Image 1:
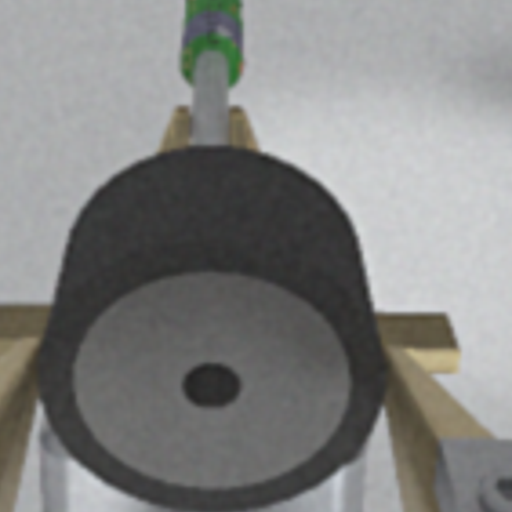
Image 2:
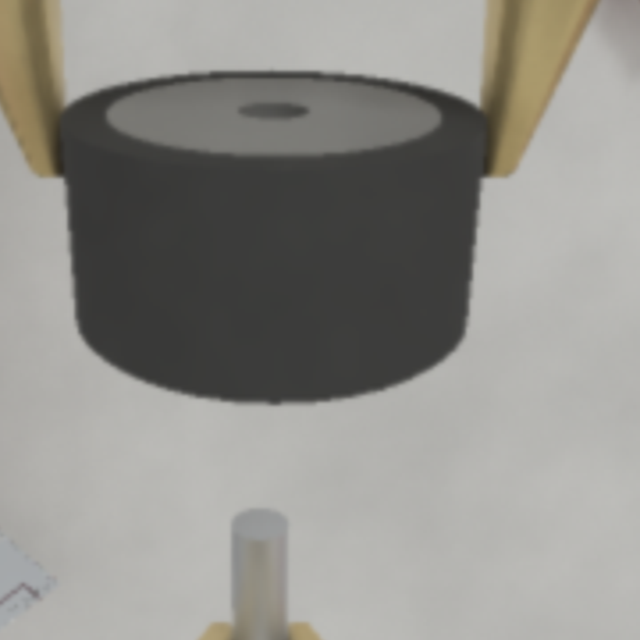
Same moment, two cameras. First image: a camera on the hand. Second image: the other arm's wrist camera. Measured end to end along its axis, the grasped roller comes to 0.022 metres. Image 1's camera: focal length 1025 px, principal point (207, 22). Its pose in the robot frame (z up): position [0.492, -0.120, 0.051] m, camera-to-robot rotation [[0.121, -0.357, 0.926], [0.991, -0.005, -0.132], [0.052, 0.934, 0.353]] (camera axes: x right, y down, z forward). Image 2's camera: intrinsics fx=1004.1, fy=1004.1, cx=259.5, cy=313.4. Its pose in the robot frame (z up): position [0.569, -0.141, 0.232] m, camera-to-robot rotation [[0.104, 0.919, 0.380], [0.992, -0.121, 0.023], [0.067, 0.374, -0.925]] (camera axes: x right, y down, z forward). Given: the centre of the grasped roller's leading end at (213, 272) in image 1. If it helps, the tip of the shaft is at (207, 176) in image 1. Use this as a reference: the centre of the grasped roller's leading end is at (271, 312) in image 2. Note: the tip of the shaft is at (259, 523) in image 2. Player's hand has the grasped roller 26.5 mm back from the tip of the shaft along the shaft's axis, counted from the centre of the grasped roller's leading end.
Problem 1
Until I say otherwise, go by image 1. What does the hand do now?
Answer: Swing the grasped roller's rear end 3.7 deg toward the viewer, pivoting on its leading end. Shift the grasped roller 1 mm to the left and 1 mm toward the viewer. Then push it straight on.
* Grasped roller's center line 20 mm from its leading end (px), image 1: (211, 375)
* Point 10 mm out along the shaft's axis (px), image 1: (206, 207)
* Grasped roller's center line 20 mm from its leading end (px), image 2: (273, 128)
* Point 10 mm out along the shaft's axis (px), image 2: (259, 447)
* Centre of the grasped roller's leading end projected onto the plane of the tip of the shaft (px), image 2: (270, 526)
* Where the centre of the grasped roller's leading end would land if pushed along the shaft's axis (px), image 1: (215, 180)
